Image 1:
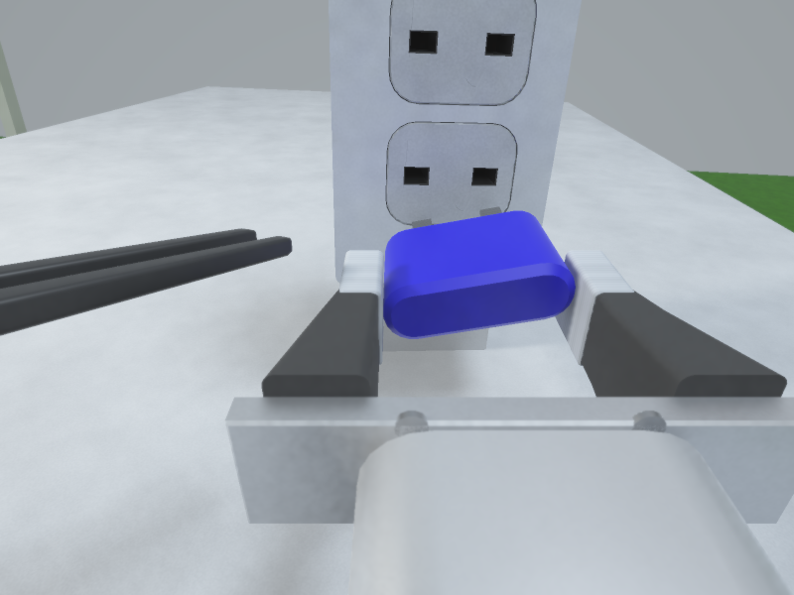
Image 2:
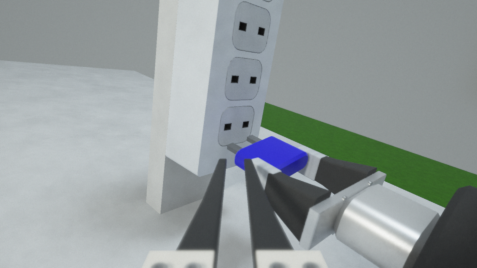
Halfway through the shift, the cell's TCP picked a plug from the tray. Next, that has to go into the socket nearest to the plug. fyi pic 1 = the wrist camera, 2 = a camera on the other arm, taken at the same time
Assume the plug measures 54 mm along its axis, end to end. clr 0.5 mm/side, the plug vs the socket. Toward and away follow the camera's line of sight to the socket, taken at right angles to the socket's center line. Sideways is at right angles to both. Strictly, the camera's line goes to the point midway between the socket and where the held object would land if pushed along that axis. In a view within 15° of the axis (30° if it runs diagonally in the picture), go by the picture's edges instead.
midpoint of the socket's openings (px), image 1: (450, 176)
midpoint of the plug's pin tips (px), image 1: (455, 219)
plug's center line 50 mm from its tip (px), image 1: (476, 297)
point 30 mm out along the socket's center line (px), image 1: (470, 205)
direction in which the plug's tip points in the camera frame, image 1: [0.00, -0.51, 0.86]
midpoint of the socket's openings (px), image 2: (237, 125)
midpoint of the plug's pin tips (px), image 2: (239, 141)
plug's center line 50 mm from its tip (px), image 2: (285, 167)
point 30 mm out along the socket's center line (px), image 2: (265, 136)
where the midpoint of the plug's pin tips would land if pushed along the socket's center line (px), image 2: (236, 140)
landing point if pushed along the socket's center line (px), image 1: (453, 215)
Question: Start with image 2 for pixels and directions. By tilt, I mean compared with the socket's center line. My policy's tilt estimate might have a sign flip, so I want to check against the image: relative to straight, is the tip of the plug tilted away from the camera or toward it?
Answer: The tip is tilted away from the camera.
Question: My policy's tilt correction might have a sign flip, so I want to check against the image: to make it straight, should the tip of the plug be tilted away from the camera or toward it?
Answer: The tip should be tilted toward the camera.
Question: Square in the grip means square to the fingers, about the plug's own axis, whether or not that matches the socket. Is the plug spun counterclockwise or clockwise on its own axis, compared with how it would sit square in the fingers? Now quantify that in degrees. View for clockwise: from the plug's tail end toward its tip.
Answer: counterclockwise, 11 degrees
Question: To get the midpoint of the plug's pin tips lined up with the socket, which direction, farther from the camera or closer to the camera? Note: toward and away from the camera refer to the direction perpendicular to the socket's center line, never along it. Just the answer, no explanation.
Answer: closer
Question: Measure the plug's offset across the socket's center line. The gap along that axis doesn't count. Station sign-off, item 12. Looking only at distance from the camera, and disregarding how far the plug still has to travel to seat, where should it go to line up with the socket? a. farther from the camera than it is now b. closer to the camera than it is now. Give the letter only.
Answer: b
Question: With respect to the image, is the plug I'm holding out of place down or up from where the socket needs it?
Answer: down
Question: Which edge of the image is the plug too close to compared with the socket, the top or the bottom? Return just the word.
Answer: bottom
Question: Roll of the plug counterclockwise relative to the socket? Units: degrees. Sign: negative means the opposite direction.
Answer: +13
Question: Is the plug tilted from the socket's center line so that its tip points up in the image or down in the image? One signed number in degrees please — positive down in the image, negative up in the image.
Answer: -4
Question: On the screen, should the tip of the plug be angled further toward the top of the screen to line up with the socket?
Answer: No
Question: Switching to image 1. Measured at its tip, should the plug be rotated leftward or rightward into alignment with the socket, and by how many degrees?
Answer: Leftward, 5°
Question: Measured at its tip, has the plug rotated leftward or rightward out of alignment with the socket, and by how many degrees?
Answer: Rightward, 5°
